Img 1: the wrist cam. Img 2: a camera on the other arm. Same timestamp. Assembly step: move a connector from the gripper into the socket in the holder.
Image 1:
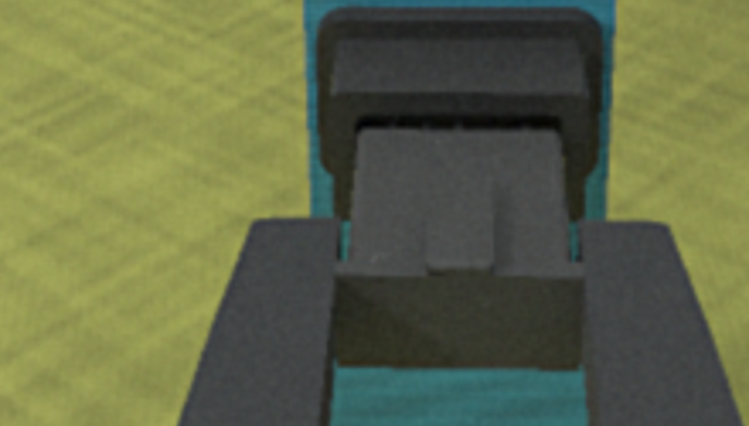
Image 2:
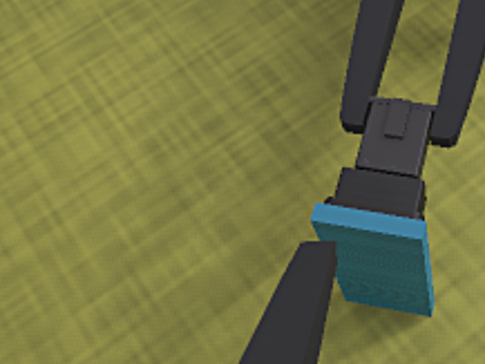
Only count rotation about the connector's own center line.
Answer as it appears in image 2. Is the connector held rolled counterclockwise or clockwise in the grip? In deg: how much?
0°
